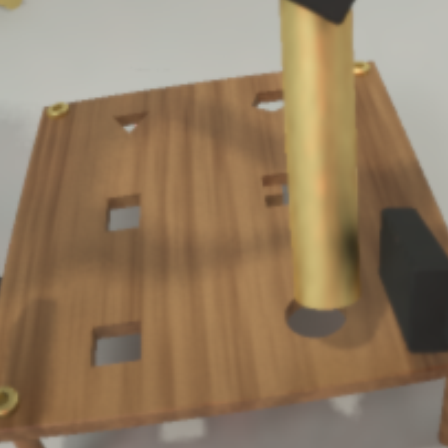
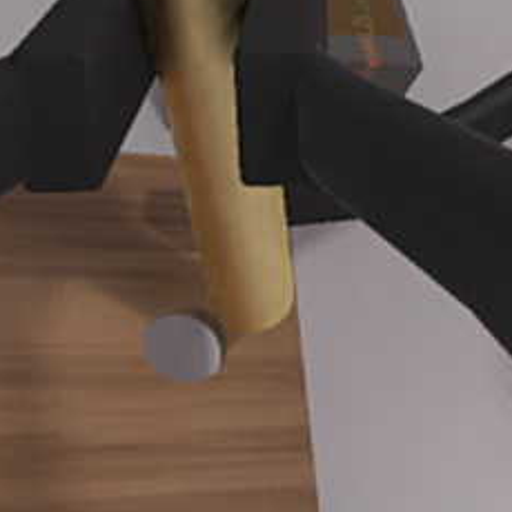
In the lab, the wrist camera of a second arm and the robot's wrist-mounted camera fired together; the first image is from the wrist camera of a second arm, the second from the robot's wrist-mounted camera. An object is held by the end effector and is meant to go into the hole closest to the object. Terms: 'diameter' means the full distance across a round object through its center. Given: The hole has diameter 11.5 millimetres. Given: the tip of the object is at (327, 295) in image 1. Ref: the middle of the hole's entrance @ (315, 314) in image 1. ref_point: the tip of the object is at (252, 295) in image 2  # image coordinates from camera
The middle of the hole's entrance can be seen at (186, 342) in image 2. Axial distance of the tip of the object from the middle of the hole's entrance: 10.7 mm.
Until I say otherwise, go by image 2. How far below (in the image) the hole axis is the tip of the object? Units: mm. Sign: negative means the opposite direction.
-3.0

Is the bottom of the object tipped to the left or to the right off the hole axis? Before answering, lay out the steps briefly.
Bottom at (252, 295)
50 mm back along its center line: (209, 52)
If it were straight, that would be at (396, 74)
The difference has a component of 181.1 px to the left
At about 9.6 px/mm, that's 181.1 / 9.6 = 18.9 mm
Its top leans asin(18.9 / 50) = 22° that way, so its bottom points to the right
Final answer: Right
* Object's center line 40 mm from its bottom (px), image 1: (317, 52)
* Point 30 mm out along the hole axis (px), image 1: (305, 183)
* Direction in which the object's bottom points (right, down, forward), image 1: [0.02, 0.93, 0.36]
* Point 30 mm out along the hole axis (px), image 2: (253, 231)
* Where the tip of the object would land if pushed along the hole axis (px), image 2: (229, 331)
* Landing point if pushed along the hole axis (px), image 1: (330, 337)

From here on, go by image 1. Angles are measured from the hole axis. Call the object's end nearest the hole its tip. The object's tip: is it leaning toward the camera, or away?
toward
